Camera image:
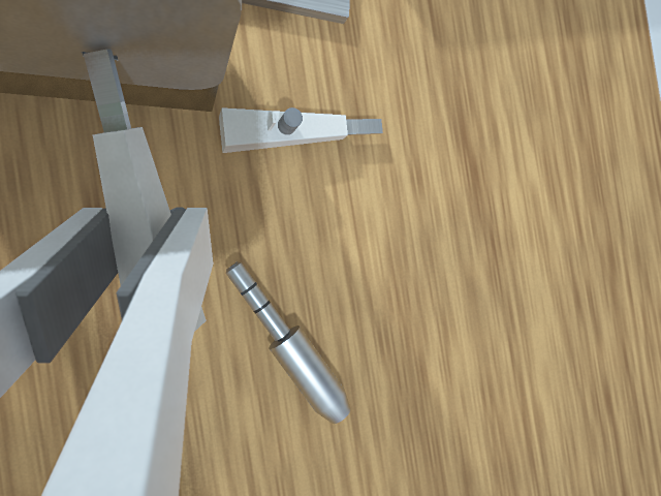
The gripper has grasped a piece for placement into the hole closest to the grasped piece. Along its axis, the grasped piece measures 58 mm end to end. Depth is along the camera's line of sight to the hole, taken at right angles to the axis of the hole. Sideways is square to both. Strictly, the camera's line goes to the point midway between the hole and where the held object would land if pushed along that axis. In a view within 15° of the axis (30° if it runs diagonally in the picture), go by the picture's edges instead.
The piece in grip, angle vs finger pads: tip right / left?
Left
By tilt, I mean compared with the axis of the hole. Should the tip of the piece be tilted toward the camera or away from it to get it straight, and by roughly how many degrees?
Away from the camera, 15°
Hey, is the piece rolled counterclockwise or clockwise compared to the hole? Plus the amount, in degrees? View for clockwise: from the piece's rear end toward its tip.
Counterclockwise, 34°
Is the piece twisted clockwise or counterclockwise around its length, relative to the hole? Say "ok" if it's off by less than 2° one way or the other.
Counterclockwise
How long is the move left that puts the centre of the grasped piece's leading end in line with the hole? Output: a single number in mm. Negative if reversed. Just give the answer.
-0.5
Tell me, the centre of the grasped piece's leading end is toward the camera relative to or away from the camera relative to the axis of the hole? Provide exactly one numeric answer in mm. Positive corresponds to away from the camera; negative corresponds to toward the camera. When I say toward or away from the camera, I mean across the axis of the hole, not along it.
-3.2
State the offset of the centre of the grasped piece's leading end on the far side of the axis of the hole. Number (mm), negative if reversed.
-3.2
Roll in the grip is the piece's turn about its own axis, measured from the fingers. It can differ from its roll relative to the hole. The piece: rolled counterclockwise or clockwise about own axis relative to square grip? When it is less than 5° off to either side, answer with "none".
Counterclockwise
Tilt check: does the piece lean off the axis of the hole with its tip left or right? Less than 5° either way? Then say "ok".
Left
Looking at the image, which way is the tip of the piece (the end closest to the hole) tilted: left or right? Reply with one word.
left
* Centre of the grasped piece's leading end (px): (97, 51)
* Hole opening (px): (99, 55)
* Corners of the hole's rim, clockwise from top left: (81, 51), (116, 55), (117, 60), (83, 56)
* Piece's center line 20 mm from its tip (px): (124, 158)
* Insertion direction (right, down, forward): [0.00, -1.00, 0.06]
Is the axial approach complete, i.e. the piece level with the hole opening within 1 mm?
Yes
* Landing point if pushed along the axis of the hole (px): (97, 49)
